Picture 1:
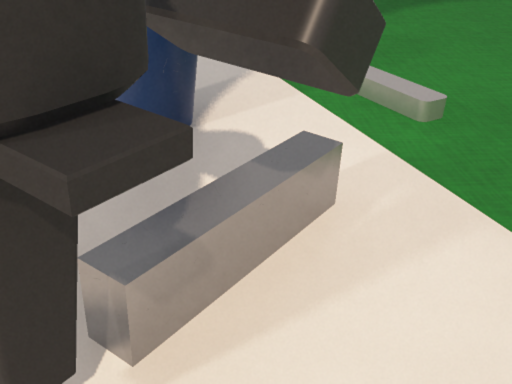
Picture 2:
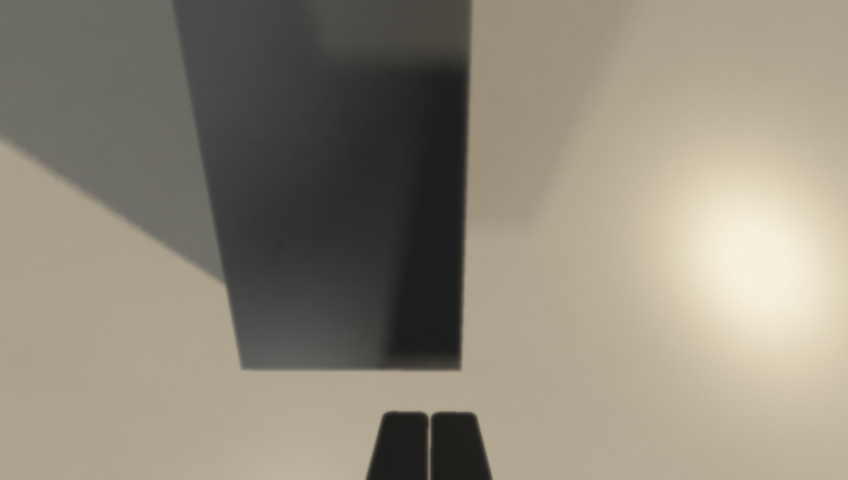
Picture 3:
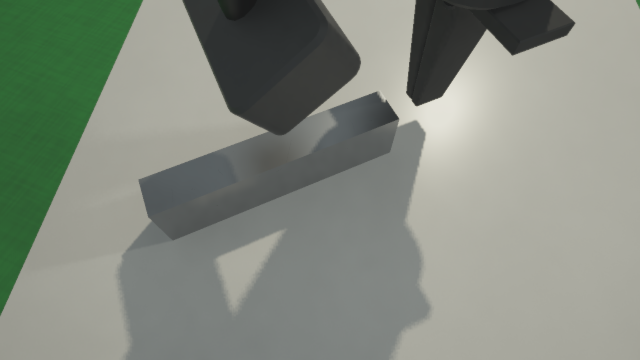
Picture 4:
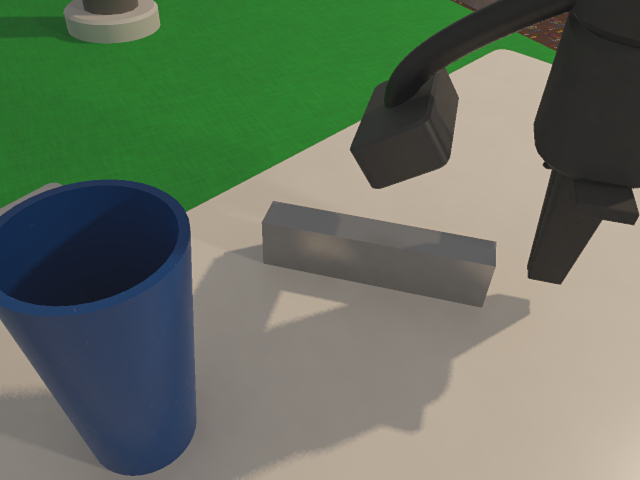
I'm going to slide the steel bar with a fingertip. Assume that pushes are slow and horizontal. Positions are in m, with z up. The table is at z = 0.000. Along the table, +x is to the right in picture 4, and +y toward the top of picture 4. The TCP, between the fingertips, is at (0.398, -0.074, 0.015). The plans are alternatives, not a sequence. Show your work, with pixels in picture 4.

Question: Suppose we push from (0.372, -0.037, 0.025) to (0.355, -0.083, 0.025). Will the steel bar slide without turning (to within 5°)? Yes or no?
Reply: Center of mass: (375, 253)
Path: (482, 216) to (468, 272)
Looking along the push, its line passes 0.050 m left of the center of mass.
Pushing on the left turns it clockwise.
Answer: No

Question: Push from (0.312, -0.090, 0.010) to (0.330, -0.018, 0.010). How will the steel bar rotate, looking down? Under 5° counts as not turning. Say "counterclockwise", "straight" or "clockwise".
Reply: Center of mass: (375, 253)
Path: (381, 300) to (401, 213)
Looking along the push, its line passes 0.009 m right of the center of mass.
Pushing on the right turns it counterclockwise.
Answer: counterclockwise

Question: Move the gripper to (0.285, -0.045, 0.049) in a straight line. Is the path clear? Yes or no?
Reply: Path of the gripper's tip: (543, 275) to (330, 185)
Height above the table: 0.015 m to 0.049 m
After 0.019 m, a finger hits the steel bar at (496, 251).
Answer: No

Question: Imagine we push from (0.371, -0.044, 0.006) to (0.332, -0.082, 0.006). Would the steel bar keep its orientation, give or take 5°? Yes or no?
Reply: Center of mass: (375, 253)
Path: (474, 249) to (416, 296)
Looking along the push, its line passes 0.030 m left of the center of mass.
Pushing on the left turns it clockwise.
Answer: No

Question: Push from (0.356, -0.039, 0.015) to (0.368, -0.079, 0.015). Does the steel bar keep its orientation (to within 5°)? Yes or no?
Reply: Center of mass: (375, 253)
Path: (451, 229) to (487, 281)
Looking along the push, its line passes 0.049 m left of the center of mass.
Pushing on the left turns it clockwise.
Answer: No

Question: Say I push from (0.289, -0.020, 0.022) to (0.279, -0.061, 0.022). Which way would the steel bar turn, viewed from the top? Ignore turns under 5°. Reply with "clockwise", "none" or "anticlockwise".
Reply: Center of mass: (375, 253)
Path: (333, 198) to (315, 244)
Looking along the push, its line passes 0.031 m right of the center of mass.
Pushing on the right turns it counterclockwise.
Answer: anticlockwise

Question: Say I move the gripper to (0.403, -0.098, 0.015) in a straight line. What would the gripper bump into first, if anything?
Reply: Path of the gripper's tip: (543, 275) to (566, 310)
Height above the table: 0.015 m to 0.015 m
Nothing is in the way.
Answer: Nothing
